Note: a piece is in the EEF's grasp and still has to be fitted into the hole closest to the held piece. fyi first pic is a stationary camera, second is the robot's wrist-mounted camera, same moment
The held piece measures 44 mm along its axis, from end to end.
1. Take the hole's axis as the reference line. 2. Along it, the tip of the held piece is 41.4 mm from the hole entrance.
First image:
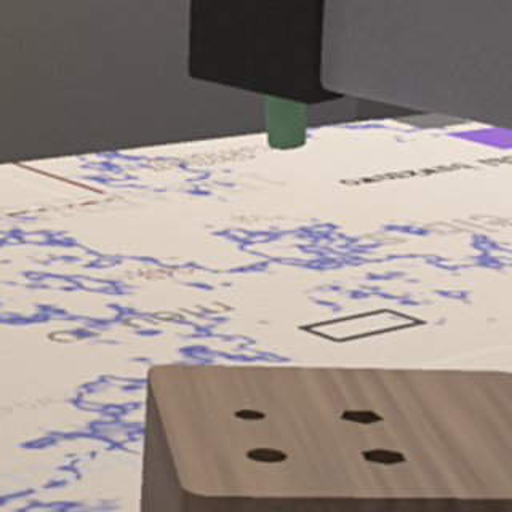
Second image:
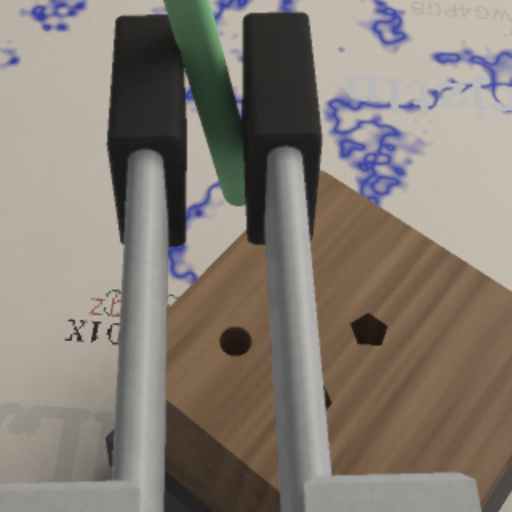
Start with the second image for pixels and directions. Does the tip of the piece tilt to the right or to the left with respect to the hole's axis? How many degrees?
Right, 12°
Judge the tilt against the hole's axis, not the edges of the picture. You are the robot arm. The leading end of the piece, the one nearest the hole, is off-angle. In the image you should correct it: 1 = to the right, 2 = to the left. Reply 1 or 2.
2
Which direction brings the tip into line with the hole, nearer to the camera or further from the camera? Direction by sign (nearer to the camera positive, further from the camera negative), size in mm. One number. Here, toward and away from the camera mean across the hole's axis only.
-0.4
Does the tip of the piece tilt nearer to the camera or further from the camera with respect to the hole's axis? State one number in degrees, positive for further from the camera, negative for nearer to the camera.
+1
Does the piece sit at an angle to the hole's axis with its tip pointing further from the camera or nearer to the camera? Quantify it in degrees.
Further, 1°
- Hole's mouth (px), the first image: [266, 455]
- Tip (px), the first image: [287, 143]
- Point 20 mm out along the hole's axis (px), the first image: [277, 307]
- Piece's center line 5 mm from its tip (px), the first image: [284, 104]
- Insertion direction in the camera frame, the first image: [-0.08, 0.96, 0.28]
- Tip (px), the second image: [240, 191]
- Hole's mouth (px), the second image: [235, 341]
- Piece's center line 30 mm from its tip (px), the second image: [196, 34]
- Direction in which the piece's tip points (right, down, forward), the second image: [0.18, 0.66, 0.73]
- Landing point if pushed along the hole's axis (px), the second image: [230, 343]
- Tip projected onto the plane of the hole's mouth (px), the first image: [264, 457]
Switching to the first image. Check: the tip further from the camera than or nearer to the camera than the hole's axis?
Nearer
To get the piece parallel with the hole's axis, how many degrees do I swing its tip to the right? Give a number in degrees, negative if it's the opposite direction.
-8
